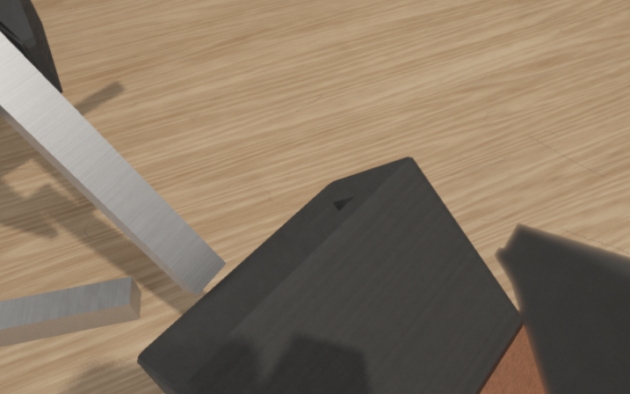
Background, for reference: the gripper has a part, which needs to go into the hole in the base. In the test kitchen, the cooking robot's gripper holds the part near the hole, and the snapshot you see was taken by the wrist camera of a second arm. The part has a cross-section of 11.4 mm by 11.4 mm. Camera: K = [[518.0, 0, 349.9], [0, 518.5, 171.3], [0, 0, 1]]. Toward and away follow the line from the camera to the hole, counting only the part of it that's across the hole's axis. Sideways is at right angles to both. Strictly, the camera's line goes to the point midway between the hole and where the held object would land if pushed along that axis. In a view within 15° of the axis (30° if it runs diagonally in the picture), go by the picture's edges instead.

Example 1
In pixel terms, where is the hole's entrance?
[328, 213]
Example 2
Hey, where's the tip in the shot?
[204, 277]
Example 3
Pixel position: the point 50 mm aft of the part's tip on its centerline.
[72, 146]
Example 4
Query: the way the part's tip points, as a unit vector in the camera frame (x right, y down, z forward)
[0.57, 0.74, 0.36]
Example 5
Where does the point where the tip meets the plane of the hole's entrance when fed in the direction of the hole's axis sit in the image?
[213, 287]
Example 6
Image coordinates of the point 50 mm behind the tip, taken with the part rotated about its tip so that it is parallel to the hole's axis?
[89, 136]
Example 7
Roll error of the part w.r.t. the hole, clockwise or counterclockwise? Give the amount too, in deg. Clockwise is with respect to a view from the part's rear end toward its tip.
0°
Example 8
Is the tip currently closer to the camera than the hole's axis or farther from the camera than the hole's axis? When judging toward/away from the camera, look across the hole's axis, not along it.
farther
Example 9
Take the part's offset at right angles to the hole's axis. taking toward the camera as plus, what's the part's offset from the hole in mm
-16.9 mm
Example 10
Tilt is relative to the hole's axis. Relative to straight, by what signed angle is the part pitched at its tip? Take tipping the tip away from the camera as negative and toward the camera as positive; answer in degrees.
-10°
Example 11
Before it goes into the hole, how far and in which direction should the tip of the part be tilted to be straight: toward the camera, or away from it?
10° toward the camera
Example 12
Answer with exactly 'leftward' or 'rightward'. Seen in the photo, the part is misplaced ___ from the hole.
leftward
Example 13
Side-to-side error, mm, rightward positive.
-37.5 mm
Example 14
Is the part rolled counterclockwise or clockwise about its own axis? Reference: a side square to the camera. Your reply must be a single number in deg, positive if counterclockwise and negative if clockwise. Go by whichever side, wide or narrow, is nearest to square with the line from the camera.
11
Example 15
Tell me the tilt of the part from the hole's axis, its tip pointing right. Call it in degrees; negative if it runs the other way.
4
